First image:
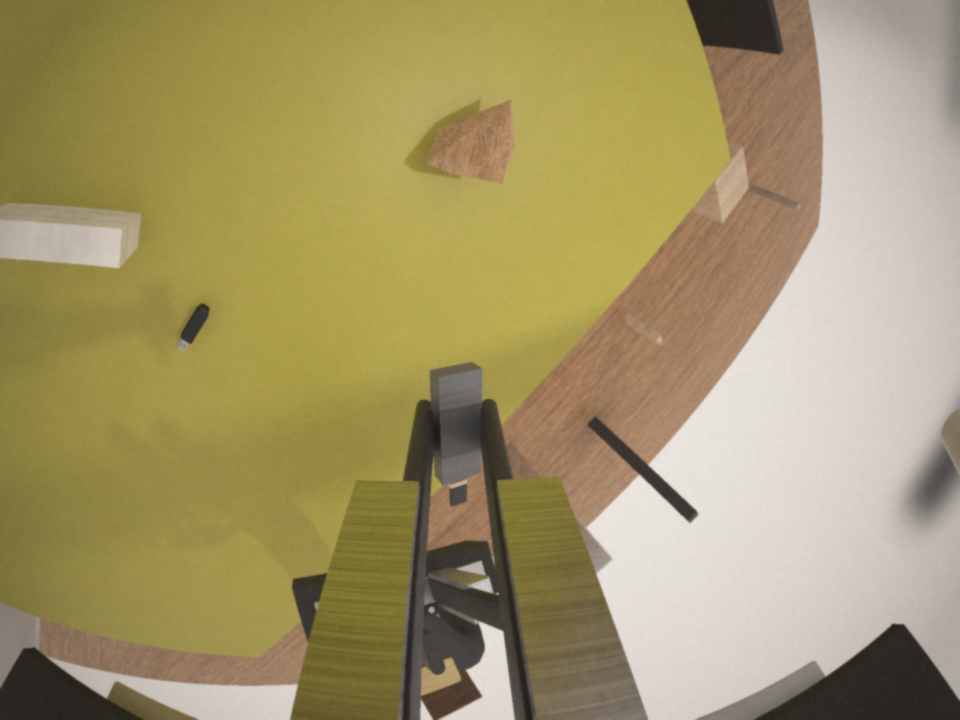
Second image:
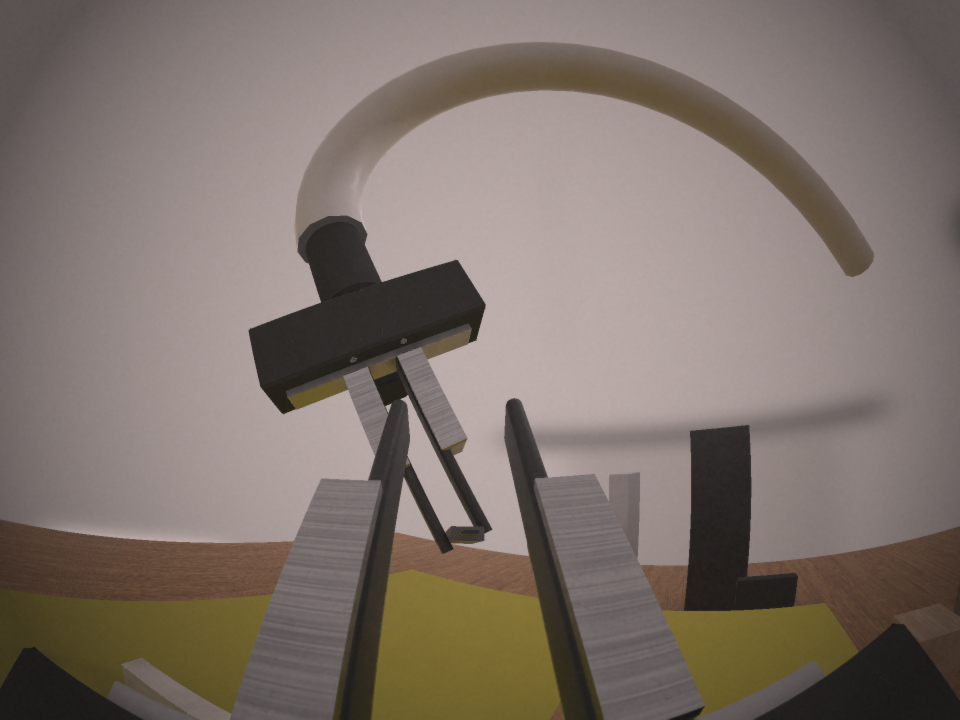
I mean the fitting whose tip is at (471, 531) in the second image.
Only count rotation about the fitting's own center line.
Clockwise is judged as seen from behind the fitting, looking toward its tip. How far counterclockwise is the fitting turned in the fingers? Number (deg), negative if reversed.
27
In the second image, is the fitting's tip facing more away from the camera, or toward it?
toward
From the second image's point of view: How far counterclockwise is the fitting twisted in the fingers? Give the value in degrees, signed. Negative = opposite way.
-27
